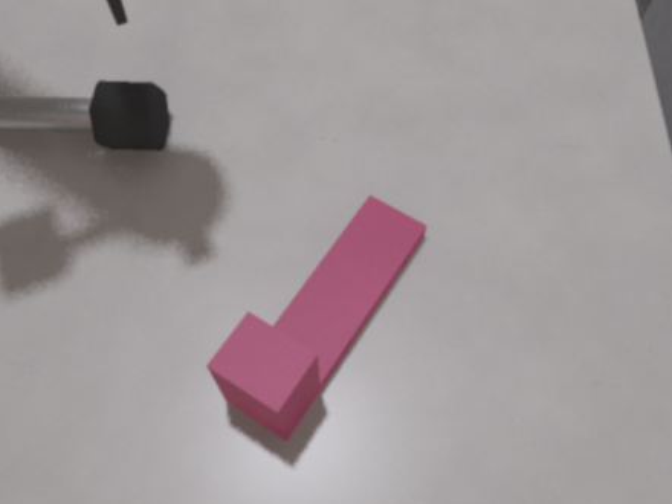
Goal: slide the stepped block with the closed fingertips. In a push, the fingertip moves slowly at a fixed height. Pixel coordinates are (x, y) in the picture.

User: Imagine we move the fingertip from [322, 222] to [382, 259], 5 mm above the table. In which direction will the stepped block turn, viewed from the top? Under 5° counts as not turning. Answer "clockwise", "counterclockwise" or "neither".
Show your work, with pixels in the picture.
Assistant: In the picture, it goes mostly right.
The center of mass is at [304, 336]. Projected to the push's height, it's at [306, 346].
The push's line passes above the center of mass.
Pushing right, above the center of mass, turns it clockwise.
Answer: clockwise
